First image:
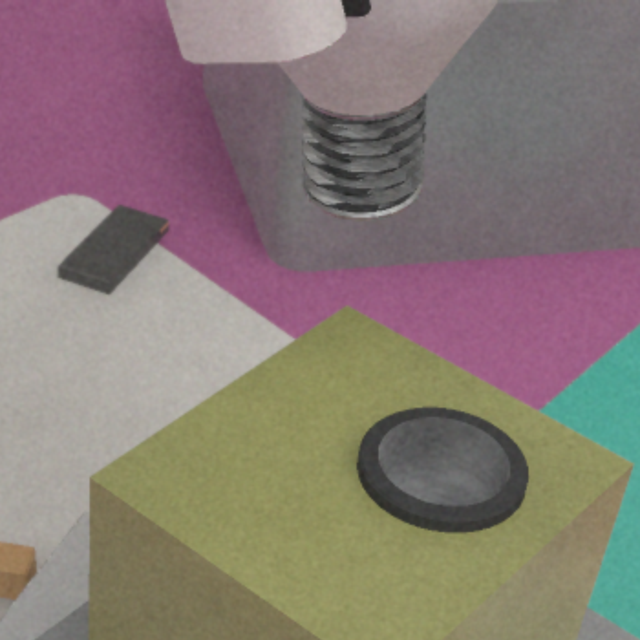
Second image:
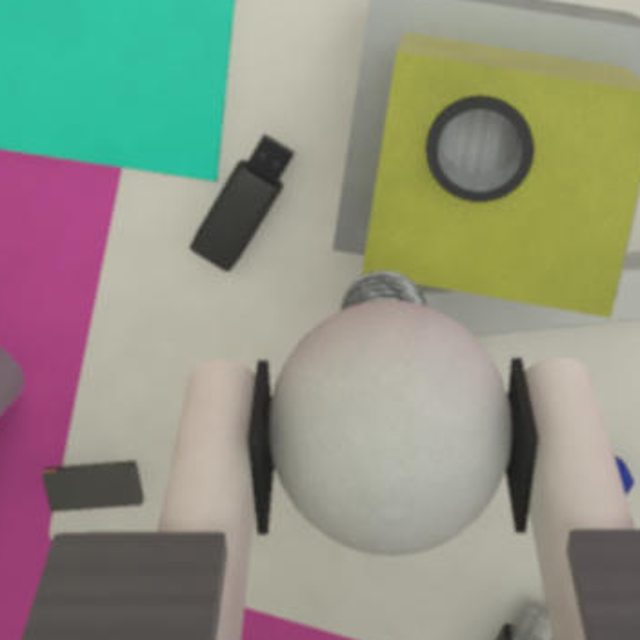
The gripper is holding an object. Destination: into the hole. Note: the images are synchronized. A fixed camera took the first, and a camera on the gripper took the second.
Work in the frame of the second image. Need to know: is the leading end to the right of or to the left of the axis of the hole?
Left
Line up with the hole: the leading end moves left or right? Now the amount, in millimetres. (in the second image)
Right, 17.7 mm
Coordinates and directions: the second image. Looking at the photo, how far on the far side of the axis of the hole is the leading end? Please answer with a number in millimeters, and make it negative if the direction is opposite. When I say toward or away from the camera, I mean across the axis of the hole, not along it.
27.0
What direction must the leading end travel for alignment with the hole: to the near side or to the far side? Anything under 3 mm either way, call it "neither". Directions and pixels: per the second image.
Near side
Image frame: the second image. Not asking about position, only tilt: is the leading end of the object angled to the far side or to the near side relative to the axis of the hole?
Near side
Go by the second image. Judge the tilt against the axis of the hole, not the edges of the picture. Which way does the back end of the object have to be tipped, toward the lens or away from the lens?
Toward the lens
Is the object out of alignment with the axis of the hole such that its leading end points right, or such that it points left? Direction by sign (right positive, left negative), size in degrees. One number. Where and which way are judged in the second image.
-6
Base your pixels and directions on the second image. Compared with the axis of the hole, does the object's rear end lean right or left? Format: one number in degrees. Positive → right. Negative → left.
6
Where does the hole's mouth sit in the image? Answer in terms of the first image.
[443, 460]
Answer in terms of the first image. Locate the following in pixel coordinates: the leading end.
[362, 188]
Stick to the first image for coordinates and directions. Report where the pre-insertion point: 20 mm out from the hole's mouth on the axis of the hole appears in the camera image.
[469, 343]
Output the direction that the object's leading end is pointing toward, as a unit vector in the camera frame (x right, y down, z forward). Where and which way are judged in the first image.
[0.08, 0.72, 0.69]
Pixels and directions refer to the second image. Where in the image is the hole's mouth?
[479, 150]
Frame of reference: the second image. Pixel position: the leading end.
[383, 307]
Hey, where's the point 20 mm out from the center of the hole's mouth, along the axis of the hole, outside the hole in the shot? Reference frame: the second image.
[483, 174]
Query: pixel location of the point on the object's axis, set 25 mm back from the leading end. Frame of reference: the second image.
[387, 375]
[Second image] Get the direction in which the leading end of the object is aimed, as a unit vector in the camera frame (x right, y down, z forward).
[0.00, -0.29, 0.96]
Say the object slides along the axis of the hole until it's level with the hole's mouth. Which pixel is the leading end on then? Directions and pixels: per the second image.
[390, 266]
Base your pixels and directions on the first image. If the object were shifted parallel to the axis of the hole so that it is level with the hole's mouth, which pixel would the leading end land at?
[343, 320]
